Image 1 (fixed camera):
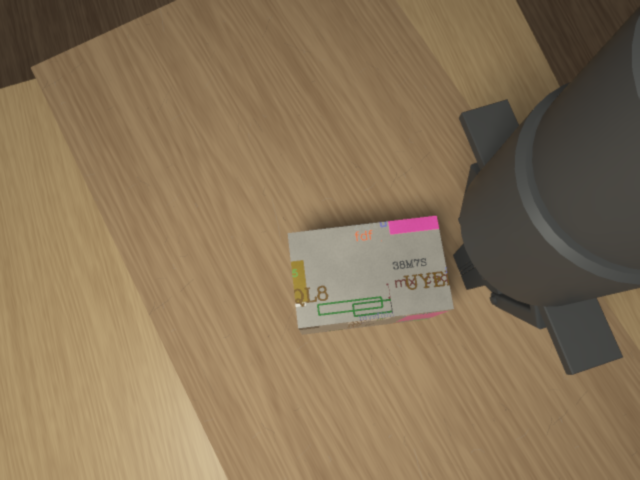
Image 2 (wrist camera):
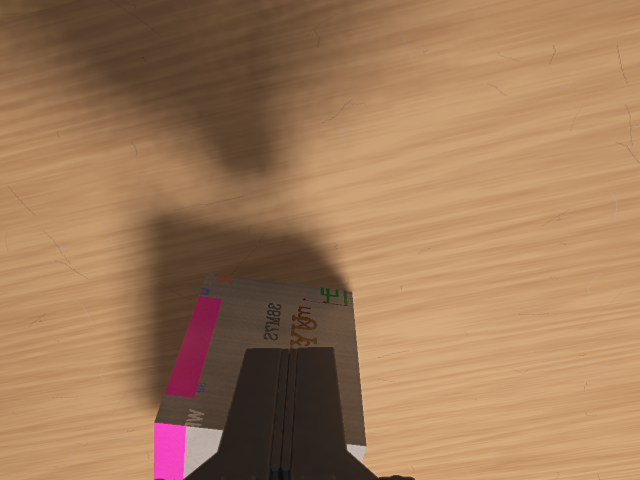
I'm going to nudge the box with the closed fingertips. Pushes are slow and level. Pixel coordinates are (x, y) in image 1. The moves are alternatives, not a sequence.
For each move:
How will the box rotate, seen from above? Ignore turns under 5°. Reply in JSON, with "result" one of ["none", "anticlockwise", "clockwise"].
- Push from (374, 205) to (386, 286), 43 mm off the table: {"result": "clockwise"}
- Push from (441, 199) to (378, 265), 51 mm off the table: {"result": "clockwise"}
